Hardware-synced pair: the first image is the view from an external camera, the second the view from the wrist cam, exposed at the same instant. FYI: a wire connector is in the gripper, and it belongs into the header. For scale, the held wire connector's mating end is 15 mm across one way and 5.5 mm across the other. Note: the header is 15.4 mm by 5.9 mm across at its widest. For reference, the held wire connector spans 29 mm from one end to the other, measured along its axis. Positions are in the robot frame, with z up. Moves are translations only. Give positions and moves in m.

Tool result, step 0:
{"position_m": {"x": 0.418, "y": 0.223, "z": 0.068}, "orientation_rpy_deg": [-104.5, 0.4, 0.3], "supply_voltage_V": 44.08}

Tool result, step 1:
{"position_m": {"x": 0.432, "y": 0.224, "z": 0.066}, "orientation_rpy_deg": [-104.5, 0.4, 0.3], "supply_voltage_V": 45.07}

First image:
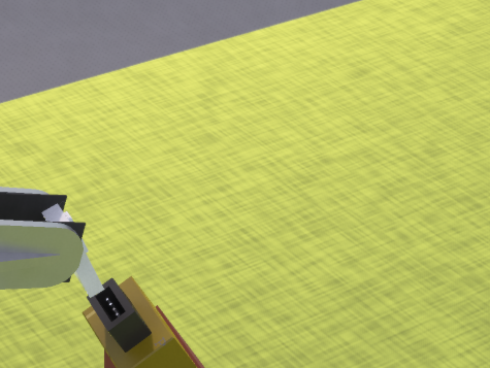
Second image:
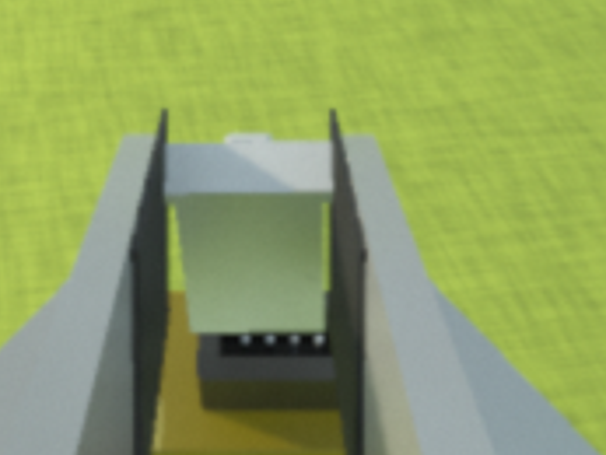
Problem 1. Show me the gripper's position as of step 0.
{"x": 0.418, "y": 0.223, "z": 0.068}
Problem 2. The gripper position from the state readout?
{"x": 0.432, "y": 0.224, "z": 0.066}
